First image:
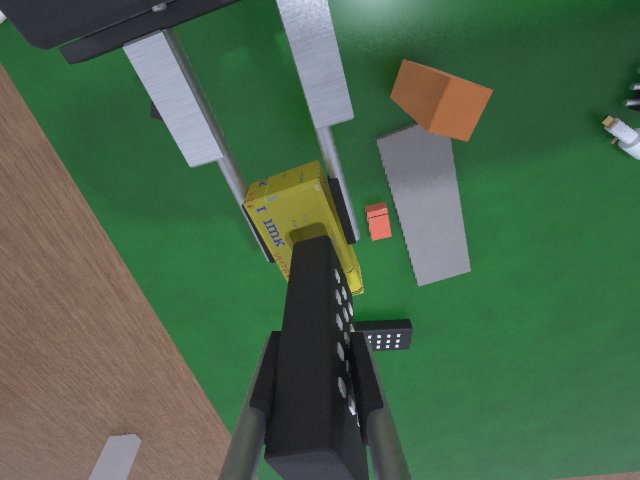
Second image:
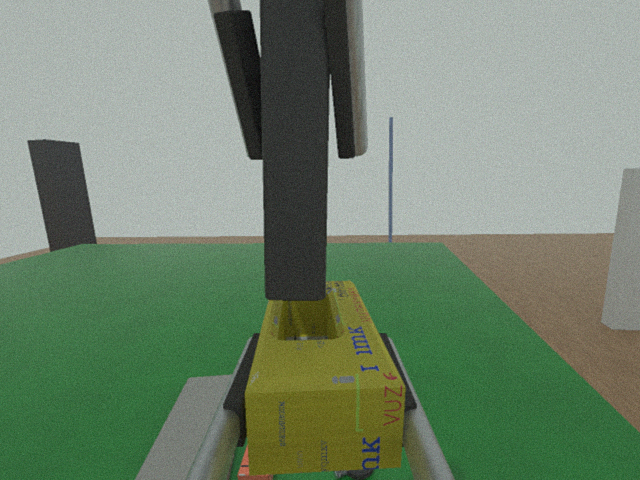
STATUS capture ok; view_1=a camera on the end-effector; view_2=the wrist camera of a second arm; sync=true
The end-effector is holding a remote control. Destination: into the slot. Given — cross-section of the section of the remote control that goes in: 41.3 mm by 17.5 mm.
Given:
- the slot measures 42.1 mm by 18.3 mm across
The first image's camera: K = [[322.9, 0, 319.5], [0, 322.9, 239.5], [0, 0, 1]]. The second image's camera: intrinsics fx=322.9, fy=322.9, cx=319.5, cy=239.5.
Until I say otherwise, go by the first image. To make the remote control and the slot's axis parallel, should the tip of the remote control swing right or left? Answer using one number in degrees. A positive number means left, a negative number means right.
1
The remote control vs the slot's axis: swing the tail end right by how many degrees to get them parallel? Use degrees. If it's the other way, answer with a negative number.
1
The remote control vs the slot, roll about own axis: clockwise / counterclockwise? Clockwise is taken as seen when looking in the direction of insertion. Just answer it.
Clockwise
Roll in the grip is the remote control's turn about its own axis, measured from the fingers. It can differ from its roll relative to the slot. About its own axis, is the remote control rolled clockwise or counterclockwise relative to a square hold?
Counterclockwise
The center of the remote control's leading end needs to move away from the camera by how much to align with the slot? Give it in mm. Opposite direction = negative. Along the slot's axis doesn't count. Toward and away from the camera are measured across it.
2.6
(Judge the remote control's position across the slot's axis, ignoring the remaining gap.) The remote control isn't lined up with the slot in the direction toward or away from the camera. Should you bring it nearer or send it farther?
Farther
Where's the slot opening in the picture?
(319, 261)
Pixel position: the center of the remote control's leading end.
(324, 271)
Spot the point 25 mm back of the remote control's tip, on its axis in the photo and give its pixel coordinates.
(324, 311)
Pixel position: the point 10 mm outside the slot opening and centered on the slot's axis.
(319, 274)
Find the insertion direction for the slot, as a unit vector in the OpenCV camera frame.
[0.00, -0.57, 0.82]
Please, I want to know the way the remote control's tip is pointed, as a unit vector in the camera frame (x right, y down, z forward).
[0.01, -0.58, 0.81]
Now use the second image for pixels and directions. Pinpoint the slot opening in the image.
(306, 307)
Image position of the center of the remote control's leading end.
(297, 278)
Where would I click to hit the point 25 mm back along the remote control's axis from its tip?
(297, 205)
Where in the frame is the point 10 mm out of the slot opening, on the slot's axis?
(306, 280)
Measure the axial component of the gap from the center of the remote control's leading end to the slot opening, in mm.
11.3
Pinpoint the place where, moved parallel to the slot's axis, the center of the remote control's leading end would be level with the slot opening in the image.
(298, 309)
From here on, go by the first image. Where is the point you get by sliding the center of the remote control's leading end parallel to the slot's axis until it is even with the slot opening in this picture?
(324, 257)
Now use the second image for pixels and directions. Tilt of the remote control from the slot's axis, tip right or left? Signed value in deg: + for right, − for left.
-1
